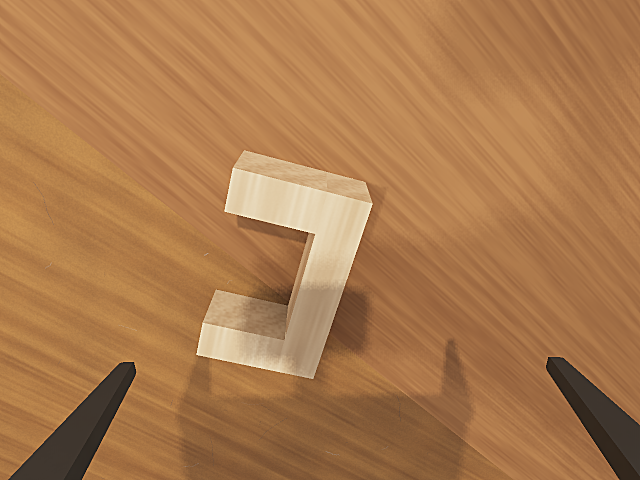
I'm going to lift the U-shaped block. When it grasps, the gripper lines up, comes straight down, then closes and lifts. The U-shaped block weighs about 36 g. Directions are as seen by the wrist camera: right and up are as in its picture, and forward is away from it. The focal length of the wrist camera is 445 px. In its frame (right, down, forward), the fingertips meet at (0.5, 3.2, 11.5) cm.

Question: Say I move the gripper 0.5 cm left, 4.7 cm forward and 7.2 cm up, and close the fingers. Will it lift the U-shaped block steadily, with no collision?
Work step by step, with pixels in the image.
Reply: Open fingertips: (175, 130) and (467, 126)
Their height above the table: 0.7 cm
Way in: clear.
Between the pads: nothing. They close 0.7 cm to the side of it.
Answer: No
